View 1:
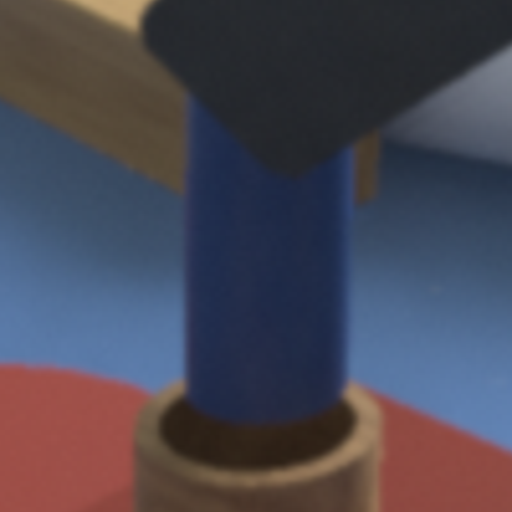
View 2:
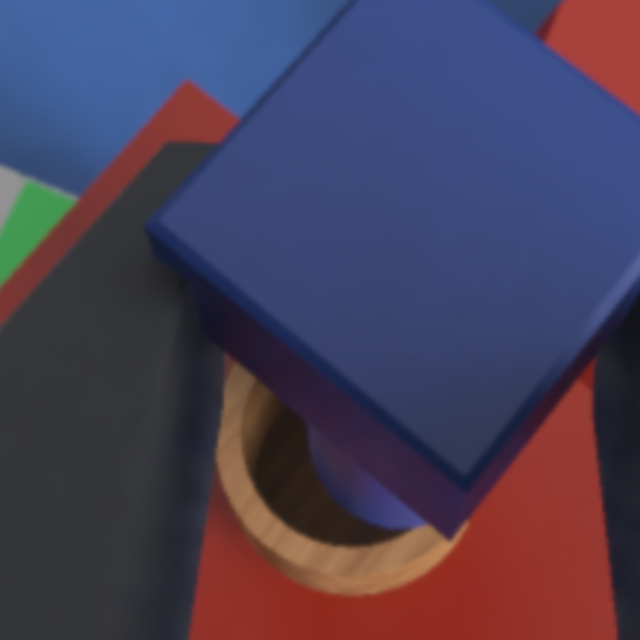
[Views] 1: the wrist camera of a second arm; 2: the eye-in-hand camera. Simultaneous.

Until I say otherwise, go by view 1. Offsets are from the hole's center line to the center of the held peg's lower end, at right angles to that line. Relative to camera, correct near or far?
Near
